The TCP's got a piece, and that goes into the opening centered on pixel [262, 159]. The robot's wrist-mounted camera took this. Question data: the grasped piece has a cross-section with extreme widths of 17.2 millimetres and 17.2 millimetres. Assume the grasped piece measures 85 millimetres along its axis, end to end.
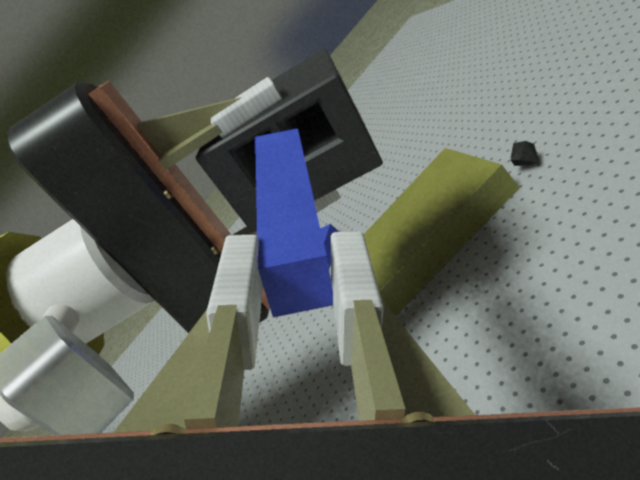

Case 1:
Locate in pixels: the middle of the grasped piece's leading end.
[280, 152]
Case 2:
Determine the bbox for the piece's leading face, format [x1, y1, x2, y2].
[255, 128, 304, 174]
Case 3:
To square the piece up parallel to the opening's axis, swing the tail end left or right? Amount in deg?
left, 4 degrees
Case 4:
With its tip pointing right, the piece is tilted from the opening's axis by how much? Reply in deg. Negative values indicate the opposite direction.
-4
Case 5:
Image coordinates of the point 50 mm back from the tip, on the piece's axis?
[289, 215]
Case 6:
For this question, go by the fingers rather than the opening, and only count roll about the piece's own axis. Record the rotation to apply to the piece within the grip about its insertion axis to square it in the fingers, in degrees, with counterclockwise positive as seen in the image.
-9°
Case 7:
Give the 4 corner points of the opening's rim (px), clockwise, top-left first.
[233, 152], [268, 131], [290, 166], [256, 185]
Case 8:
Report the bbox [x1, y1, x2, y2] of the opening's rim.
[233, 131, 290, 185]
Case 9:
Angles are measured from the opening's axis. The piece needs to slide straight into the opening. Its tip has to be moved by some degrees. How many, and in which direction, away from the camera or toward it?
2 degrees, away from the camera.
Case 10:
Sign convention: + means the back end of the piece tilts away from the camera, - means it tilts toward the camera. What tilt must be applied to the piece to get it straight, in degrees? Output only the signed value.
-2
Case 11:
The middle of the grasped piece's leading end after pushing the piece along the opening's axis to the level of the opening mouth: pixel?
[281, 142]
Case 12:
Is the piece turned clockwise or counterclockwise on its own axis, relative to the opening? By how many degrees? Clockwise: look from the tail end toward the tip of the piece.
clockwise, 20 degrees
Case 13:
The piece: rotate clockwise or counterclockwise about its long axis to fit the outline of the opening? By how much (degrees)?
counterclockwise, 20 degrees
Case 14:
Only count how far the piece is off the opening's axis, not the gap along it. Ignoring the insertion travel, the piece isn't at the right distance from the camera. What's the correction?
Move it farther from the camera.
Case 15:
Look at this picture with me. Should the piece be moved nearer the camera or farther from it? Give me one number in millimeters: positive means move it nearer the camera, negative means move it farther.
-8.6 mm
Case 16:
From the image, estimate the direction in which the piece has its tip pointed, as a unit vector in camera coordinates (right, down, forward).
[-0.12, -0.57, 0.81]
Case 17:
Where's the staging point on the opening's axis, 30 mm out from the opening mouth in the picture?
[259, 188]
